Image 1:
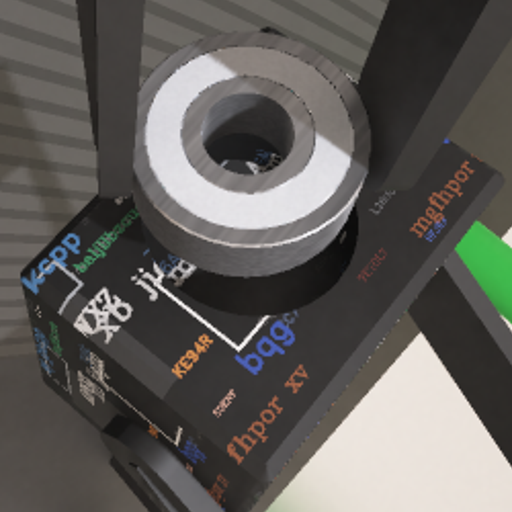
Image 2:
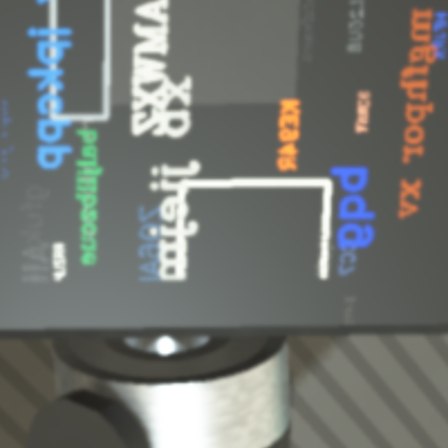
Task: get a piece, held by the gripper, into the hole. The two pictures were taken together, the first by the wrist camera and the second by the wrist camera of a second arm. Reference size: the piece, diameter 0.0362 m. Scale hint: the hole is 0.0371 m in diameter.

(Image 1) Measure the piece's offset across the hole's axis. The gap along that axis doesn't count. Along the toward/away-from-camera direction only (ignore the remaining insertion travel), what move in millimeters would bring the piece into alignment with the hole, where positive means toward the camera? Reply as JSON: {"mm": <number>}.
{"mm": 0.9}
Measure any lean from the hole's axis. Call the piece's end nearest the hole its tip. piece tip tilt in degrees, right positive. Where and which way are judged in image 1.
2
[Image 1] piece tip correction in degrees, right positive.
-2
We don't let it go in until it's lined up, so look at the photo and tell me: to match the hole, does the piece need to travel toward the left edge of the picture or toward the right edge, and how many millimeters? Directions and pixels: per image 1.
Toward the right edge, 3.0 mm
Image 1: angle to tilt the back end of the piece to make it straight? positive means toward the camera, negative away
-5°
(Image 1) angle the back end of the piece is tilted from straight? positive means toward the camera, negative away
+5°
